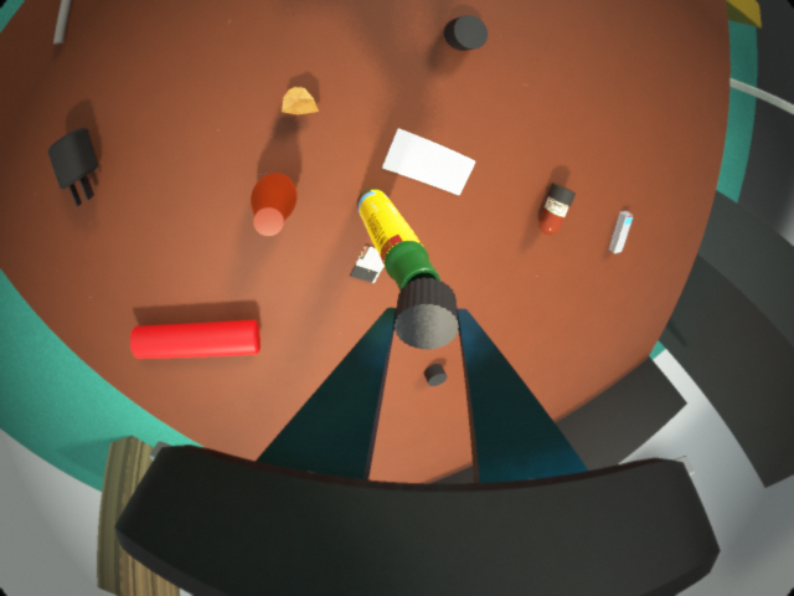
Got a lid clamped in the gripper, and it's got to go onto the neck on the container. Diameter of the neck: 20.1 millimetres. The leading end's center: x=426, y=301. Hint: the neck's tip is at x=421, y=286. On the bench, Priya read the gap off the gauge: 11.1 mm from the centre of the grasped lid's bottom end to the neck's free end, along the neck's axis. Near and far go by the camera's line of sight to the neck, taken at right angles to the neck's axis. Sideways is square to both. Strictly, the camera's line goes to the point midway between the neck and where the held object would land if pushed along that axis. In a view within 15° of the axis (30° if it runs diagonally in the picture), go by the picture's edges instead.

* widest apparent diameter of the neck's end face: 40 px
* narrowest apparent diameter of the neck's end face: 30 px
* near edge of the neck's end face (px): x=413, y=273
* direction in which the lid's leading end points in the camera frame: [0.08, -0.64, 0.77]
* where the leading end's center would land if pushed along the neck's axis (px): x=418, y=287
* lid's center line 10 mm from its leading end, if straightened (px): x=435, y=316

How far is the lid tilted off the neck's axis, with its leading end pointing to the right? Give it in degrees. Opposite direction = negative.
19

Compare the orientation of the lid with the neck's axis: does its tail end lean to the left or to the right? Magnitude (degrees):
19° left
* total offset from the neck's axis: 1 mm
